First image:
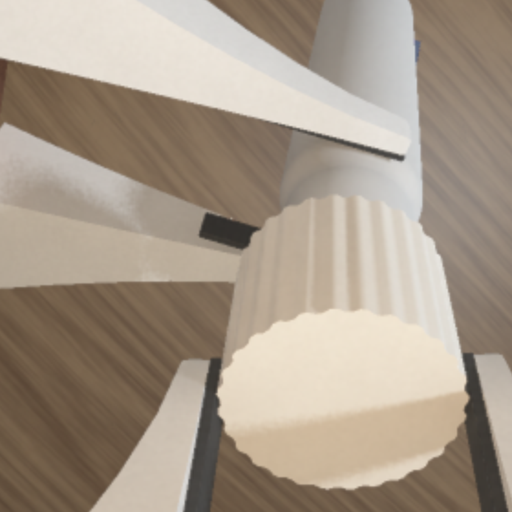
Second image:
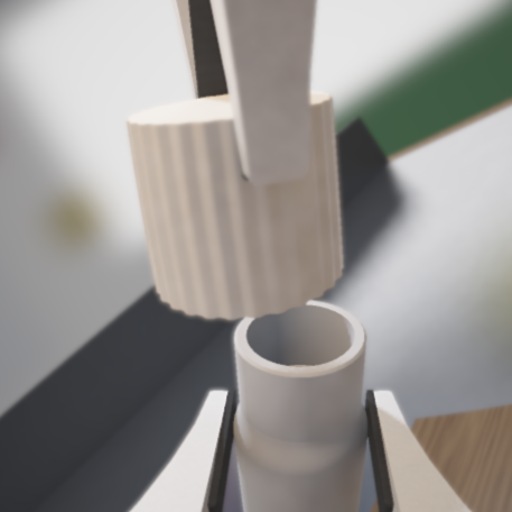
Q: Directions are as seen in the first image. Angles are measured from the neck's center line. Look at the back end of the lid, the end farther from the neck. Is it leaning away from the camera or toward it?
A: Toward it
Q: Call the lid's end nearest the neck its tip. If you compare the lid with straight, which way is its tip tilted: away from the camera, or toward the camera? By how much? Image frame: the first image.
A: Away from the camera, 4 degrees
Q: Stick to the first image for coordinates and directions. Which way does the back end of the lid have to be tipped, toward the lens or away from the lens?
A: Away from the lens
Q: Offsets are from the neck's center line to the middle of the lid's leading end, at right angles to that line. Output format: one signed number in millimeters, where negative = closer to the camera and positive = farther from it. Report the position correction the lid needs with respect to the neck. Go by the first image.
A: 7.2
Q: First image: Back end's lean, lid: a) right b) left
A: a
